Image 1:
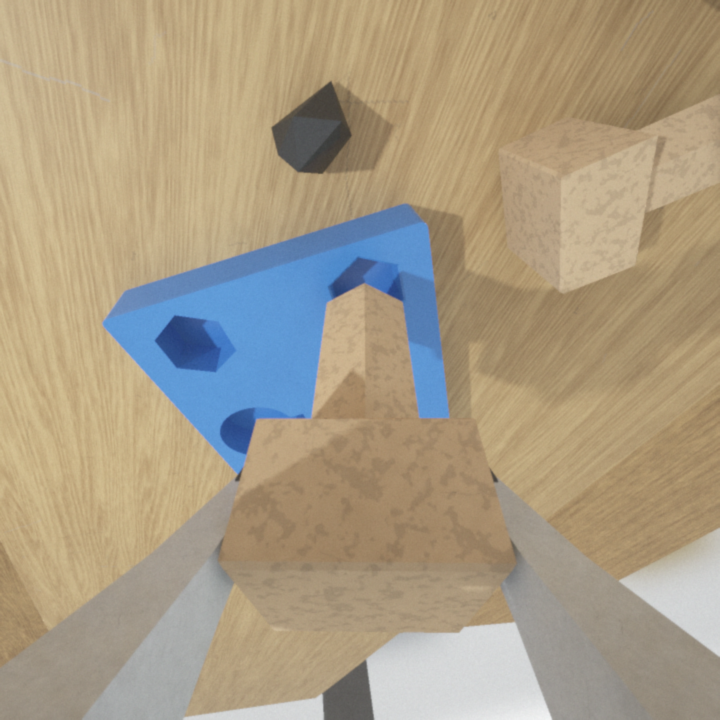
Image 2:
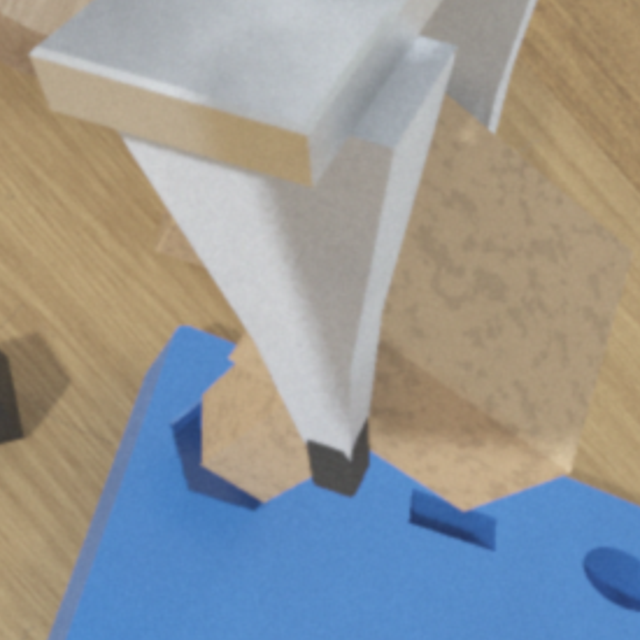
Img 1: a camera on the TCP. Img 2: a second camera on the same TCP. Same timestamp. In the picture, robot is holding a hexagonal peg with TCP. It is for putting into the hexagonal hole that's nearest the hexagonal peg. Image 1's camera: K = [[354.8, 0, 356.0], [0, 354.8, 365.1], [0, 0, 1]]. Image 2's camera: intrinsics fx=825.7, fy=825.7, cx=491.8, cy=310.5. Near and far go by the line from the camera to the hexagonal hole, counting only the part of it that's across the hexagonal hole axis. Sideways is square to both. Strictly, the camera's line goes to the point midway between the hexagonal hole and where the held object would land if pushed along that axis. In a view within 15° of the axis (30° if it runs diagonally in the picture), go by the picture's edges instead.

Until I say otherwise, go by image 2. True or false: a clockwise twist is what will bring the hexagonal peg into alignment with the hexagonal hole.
False
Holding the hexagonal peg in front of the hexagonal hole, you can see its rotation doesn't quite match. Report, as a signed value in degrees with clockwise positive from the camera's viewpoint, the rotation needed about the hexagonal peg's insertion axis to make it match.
-13 degrees
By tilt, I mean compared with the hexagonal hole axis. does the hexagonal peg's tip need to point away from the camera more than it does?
no
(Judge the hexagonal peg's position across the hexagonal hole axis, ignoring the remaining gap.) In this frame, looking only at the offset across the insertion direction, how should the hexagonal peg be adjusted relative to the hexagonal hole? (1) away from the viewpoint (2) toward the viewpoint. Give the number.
1
